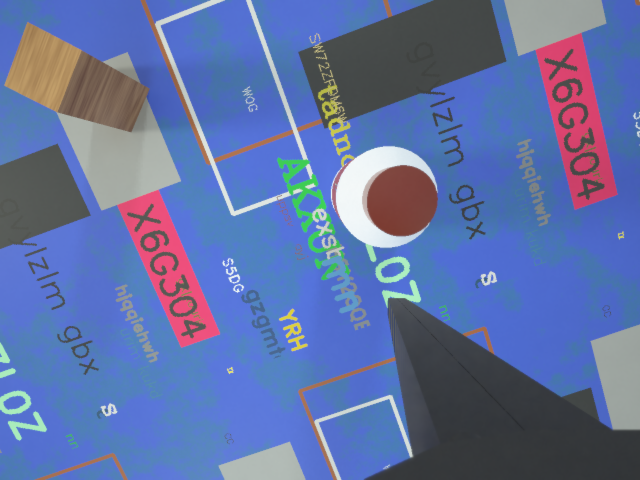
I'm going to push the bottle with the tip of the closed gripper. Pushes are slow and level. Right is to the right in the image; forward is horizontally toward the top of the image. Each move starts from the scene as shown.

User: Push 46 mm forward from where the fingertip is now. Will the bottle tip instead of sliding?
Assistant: Yes

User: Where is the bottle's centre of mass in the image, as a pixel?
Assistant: (377, 195)

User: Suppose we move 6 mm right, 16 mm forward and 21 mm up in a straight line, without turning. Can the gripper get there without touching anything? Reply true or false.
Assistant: true

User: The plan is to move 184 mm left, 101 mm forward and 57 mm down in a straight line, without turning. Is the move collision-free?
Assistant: No.

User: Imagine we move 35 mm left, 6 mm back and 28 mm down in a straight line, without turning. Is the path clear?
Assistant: Yes.
